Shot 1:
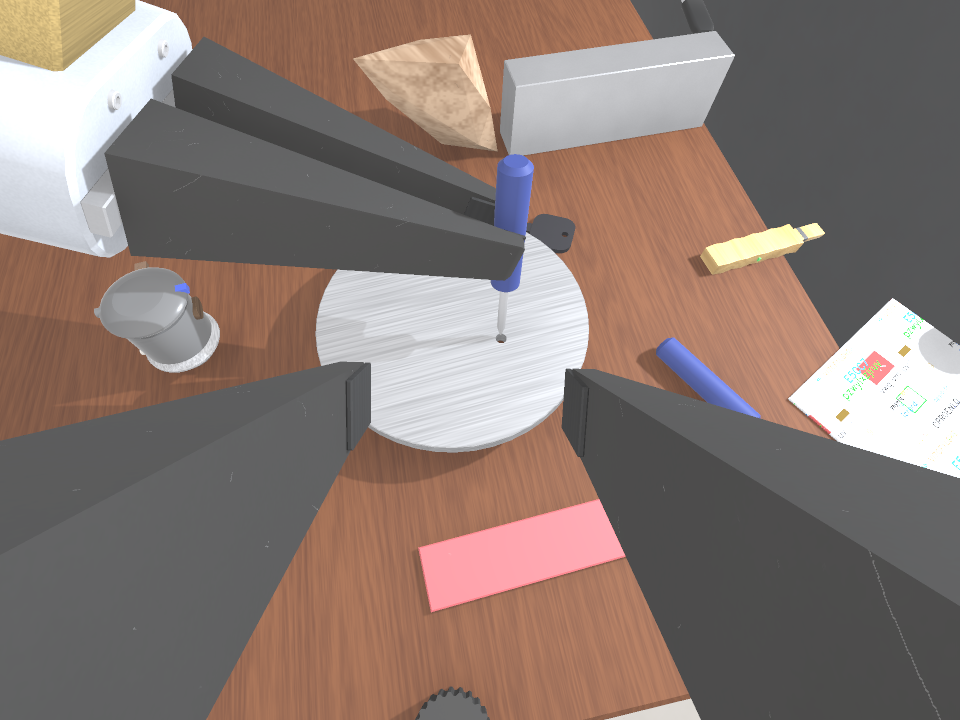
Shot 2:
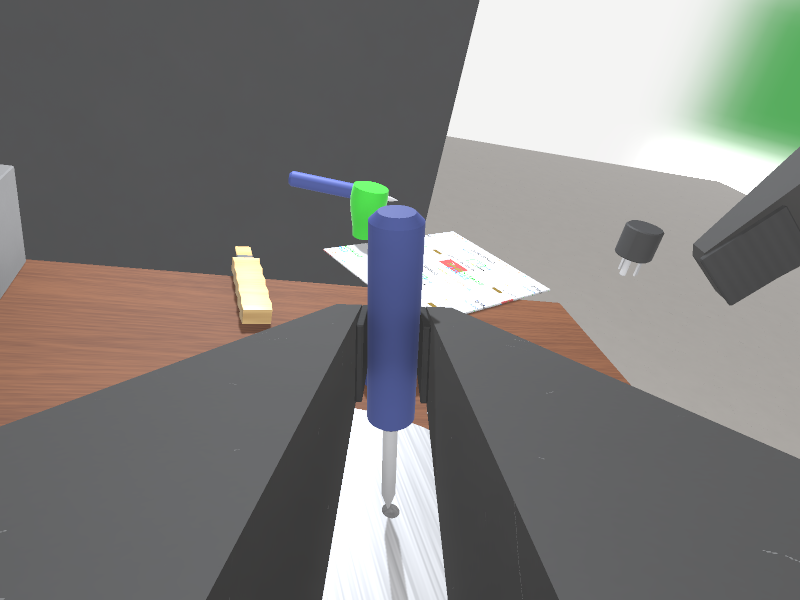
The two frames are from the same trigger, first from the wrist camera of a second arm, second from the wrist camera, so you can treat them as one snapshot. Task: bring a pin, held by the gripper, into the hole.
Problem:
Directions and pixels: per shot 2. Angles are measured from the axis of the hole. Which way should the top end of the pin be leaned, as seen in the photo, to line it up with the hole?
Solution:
Right

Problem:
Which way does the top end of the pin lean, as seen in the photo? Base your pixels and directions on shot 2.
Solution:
Left

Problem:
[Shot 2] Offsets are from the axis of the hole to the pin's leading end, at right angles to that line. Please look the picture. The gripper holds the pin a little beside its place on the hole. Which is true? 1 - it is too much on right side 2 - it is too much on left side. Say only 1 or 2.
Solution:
2

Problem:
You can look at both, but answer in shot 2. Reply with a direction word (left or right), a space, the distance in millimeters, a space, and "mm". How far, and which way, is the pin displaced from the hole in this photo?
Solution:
left 1.0 mm

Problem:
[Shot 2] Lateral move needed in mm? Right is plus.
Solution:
1.0 mm

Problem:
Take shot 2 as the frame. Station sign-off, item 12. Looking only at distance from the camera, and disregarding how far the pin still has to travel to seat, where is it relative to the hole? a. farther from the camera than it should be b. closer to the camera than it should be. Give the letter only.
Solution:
b
